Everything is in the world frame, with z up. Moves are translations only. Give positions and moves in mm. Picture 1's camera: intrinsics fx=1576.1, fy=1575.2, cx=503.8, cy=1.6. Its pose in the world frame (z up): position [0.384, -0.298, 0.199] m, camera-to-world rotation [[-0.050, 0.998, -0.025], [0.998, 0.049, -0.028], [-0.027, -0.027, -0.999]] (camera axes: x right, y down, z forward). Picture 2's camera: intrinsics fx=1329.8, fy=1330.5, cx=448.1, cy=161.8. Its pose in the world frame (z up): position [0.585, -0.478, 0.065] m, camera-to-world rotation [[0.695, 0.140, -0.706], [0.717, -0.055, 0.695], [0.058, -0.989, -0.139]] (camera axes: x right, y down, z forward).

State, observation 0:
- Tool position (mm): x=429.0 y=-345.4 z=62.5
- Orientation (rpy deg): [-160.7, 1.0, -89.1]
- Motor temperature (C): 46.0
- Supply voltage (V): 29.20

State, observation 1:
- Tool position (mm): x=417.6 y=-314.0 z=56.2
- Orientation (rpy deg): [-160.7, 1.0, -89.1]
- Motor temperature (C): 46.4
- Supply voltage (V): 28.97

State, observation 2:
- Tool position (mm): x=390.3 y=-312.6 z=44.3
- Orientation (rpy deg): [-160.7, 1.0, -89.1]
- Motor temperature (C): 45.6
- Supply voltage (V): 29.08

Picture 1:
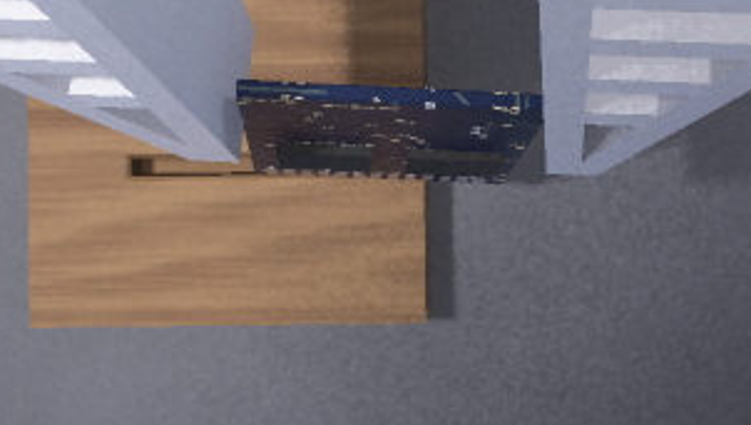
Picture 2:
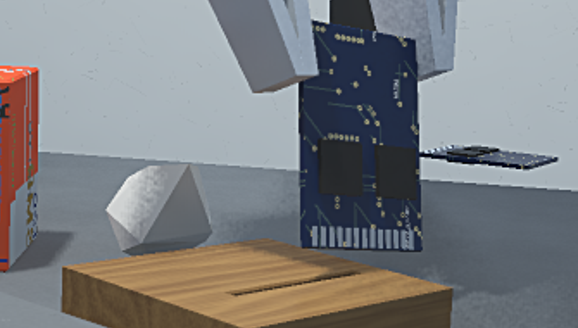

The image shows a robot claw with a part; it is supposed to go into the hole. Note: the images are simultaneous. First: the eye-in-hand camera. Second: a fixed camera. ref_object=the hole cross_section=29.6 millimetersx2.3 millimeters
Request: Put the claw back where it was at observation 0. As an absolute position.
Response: x=429.0 y=-345.4 z=62.5
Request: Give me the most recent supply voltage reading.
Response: 29.08 V
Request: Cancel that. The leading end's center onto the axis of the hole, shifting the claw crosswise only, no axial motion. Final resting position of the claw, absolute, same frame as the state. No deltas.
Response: x=390.8 y=-328.6 z=44.3
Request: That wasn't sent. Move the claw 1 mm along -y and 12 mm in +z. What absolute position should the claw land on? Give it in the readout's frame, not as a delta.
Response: x=390.3 y=-313.6 z=56.3
